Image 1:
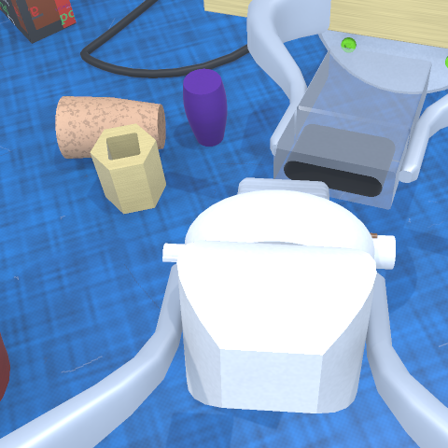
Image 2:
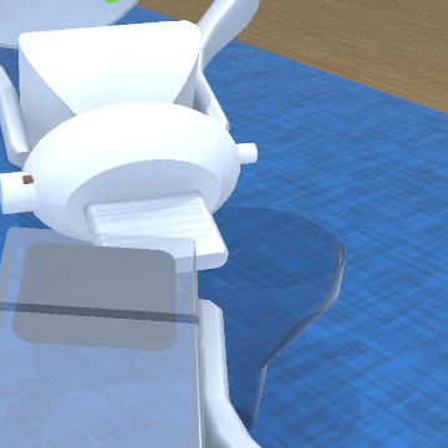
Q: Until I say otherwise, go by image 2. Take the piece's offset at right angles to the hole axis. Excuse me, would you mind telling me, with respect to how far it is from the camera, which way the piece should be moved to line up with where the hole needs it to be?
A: Nearer the camera
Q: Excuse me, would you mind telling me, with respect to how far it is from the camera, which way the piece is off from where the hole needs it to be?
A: Too far from the camera
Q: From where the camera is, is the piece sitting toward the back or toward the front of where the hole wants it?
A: back
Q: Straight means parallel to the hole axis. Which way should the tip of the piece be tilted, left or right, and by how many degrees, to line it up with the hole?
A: Left, 15 degrees
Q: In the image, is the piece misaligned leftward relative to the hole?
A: No
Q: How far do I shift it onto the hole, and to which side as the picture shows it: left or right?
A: 9.9 mm to the left
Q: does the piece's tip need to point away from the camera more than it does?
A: no
